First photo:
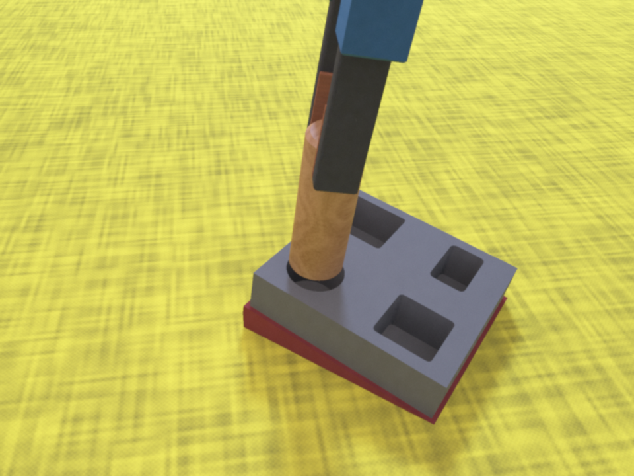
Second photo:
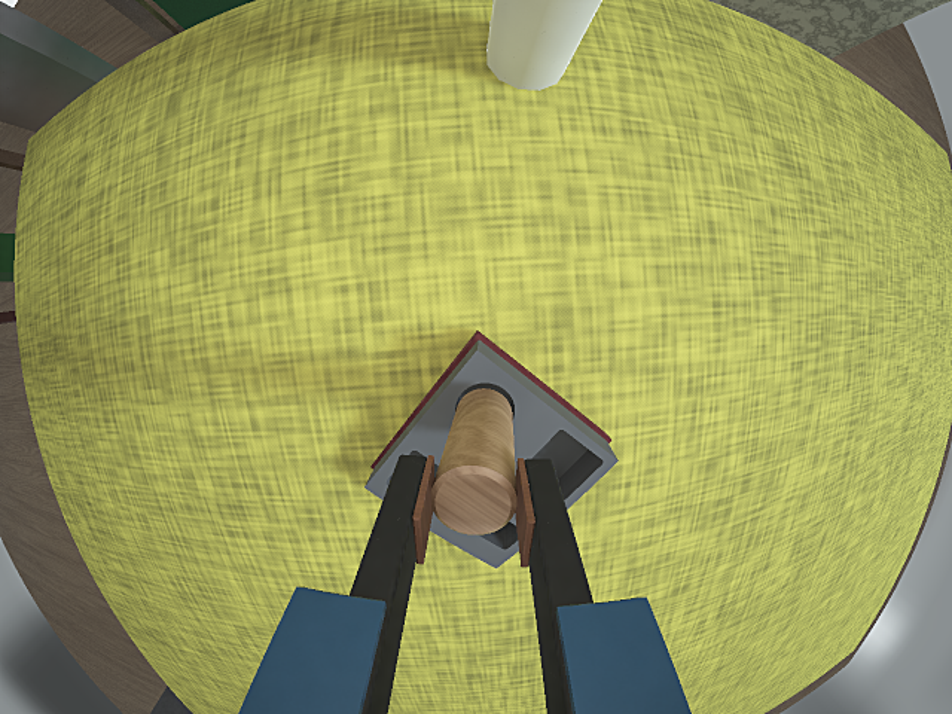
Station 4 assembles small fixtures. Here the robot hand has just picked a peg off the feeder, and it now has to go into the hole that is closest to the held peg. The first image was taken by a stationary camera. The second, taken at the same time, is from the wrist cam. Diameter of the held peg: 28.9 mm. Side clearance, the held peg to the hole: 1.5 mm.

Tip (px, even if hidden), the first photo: (315, 263)
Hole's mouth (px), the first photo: (315, 270)
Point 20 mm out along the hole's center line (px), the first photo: (321, 242)
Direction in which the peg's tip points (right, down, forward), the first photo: [-0.12, 0.74, 0.67]
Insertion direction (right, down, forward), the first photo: [-0.15, 0.75, 0.64]
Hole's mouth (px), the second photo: (485, 411)
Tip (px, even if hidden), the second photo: (484, 413)
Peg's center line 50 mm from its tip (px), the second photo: (478, 460)
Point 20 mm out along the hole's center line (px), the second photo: (484, 427)
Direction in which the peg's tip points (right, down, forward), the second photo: [0.07, -0.23, 0.97]
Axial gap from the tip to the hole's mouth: 5.3 mm
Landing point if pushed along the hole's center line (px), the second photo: (484, 409)
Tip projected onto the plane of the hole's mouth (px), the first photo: (314, 270)
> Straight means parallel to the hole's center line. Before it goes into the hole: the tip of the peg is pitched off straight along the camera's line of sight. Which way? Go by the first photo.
Away from the lens
